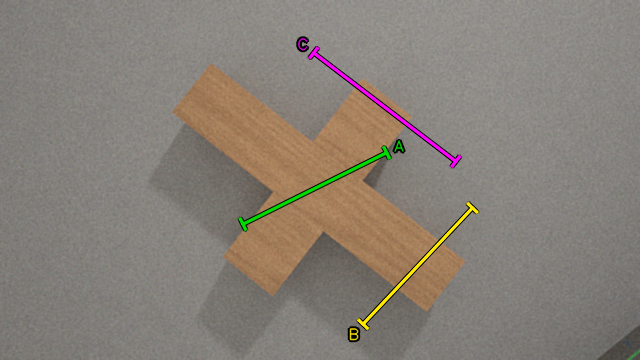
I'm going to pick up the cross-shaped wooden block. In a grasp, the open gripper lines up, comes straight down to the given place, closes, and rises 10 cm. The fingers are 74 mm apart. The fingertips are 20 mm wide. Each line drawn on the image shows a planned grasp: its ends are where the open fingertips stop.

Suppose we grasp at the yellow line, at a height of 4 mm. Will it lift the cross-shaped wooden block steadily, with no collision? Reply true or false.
true
